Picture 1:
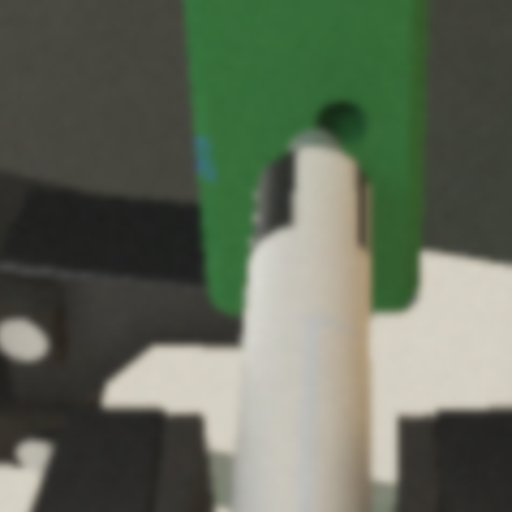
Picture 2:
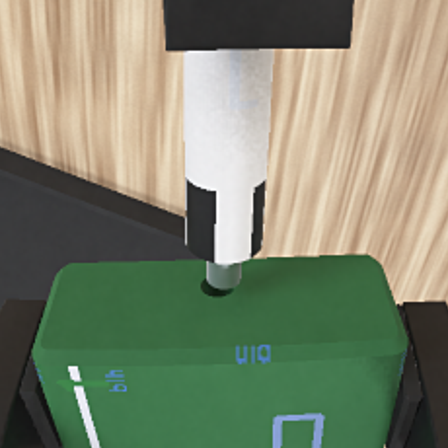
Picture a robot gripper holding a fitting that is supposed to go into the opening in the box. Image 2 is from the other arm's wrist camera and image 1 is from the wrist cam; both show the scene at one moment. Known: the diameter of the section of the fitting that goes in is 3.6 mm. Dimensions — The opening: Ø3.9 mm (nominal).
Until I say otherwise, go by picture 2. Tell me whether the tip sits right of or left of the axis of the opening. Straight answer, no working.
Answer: Right

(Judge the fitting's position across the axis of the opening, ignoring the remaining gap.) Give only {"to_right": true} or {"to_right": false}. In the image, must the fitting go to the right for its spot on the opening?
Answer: {"to_right": false}

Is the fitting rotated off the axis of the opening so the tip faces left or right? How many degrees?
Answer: 3° left

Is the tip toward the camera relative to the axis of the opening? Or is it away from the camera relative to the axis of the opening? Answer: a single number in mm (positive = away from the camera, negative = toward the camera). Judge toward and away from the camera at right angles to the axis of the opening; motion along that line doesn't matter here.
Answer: -1.8

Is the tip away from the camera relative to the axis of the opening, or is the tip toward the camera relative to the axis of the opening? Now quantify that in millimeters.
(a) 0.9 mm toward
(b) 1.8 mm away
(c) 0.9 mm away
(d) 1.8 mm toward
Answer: d
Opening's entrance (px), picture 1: [341, 123]
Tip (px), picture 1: [315, 149]
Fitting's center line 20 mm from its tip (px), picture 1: [306, 357]
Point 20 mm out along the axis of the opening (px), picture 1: [336, 311]
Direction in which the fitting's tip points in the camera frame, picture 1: [-0.01, -0.63, 0.77]
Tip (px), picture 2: [223, 278]
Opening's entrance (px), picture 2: [218, 285]
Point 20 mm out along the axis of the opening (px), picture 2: [210, 112]
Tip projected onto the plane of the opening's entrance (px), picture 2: [224, 296]
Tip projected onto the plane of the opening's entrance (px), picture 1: [316, 131]
